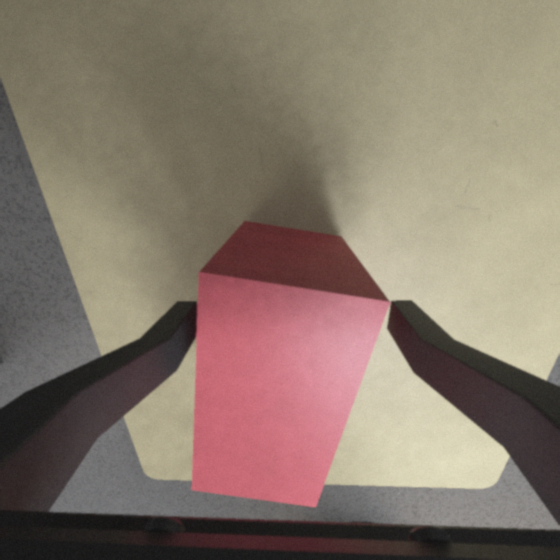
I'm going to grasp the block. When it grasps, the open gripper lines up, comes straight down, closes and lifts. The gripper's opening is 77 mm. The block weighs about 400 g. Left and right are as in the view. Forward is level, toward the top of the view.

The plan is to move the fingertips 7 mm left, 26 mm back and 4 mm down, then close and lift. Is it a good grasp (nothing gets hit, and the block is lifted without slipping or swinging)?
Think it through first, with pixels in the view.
Open fingertips: (193, 358) and (360, 359)
Their height above the table: 49 mm
Way in: clear.
The fingers overlap it by 29 mm from their tips.
Width at the pads: 57 mm
Once gripped, the pads press on it about 10° from head-on.
Weight: about 400 g
Center of mass: (276, 347), 1 mm horizontally from the middle of where it's gripped
The pads can hold that.
Answer: Yes.

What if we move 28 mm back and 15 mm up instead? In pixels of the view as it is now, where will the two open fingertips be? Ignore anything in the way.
(195, 396) and (390, 398)

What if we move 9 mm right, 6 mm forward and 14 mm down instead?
(227, 287) and (401, 286)
